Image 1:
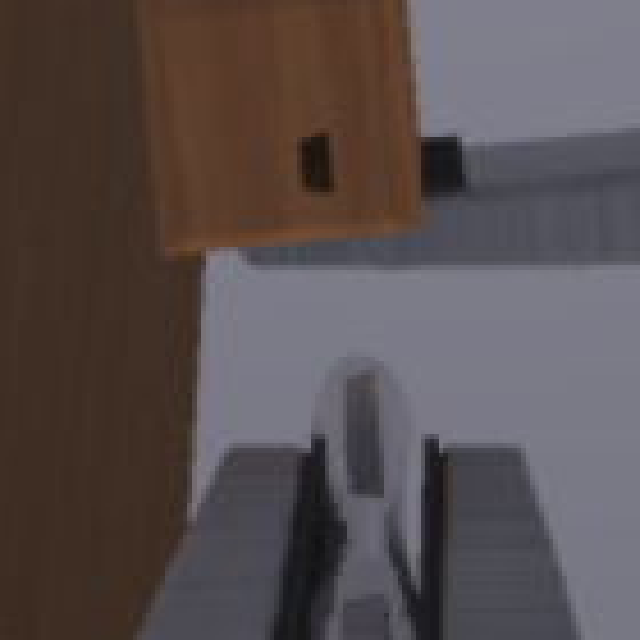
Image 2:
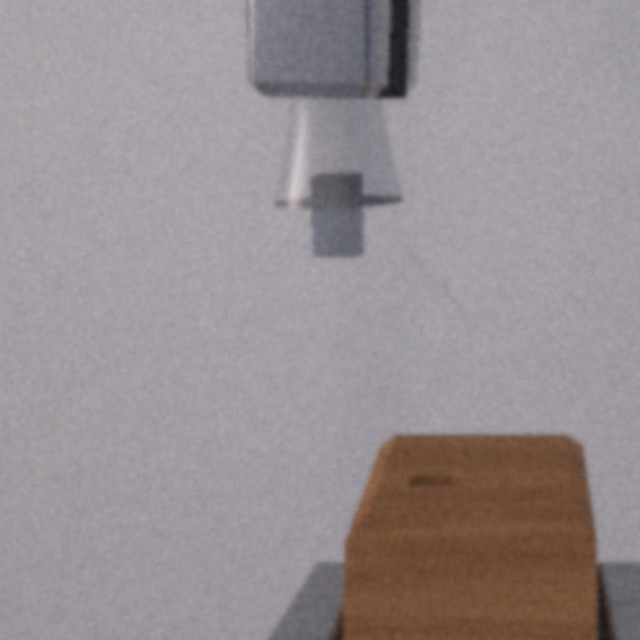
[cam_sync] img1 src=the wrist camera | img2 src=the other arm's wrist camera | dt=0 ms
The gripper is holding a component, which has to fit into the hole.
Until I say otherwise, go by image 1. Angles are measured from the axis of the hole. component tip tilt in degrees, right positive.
-2
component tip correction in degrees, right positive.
2
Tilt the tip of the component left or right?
Right
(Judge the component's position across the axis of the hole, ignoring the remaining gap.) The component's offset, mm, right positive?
6.0 mm
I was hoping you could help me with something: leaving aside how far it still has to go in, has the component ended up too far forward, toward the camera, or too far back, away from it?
back
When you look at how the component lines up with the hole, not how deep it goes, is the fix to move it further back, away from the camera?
No
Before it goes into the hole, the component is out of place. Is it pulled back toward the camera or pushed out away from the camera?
Pushed out
